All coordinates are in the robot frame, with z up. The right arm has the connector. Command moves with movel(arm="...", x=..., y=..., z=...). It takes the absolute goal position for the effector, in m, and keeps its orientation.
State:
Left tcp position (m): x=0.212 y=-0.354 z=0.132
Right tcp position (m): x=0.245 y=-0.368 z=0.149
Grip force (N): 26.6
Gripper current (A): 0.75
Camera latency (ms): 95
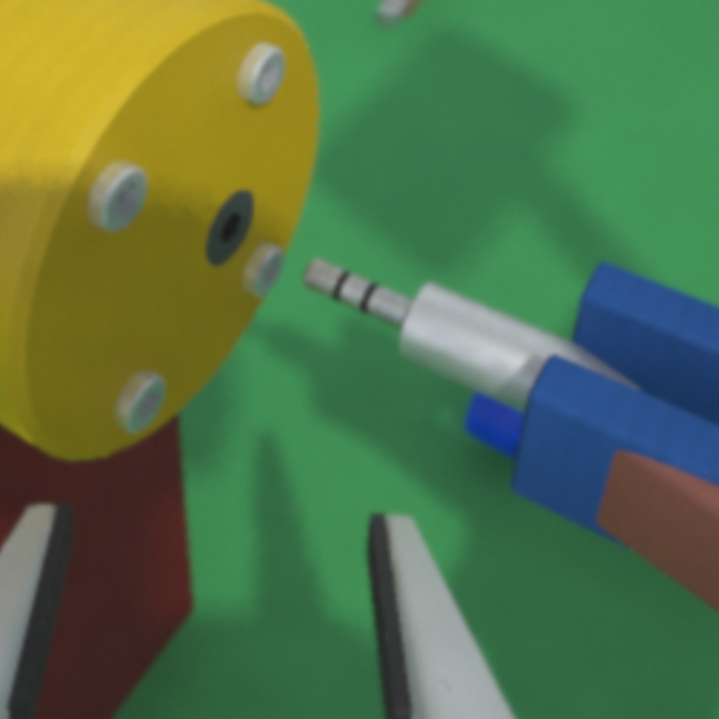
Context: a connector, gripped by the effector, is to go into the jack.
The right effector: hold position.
movel(arm="right", x=0.245, y=-0.368, z=0.149)
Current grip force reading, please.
26.6 N
